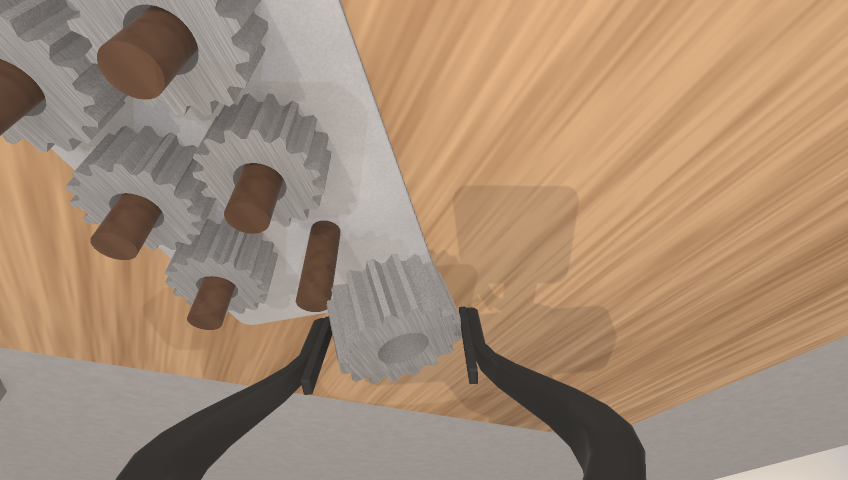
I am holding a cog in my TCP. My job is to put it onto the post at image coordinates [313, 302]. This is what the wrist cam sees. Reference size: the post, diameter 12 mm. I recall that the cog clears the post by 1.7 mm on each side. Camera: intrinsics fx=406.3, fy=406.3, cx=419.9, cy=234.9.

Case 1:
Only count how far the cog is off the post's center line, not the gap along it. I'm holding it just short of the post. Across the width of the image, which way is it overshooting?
To the right.

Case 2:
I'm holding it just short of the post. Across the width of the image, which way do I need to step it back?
To the left.

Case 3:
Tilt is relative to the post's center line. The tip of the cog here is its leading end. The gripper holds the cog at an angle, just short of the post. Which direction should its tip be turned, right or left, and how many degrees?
Right, 15.6 degrees

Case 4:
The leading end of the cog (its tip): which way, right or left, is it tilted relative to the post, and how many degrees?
Left, 15.6°

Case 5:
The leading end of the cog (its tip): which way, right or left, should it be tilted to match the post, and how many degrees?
Right, 15.6°

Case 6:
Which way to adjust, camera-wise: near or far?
Far.

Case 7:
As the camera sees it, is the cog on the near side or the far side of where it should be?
the near side

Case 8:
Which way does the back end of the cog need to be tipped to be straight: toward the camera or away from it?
The back end needs to be tipped away from the camera.

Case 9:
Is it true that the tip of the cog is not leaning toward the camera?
Yes

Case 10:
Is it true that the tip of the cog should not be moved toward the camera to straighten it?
No
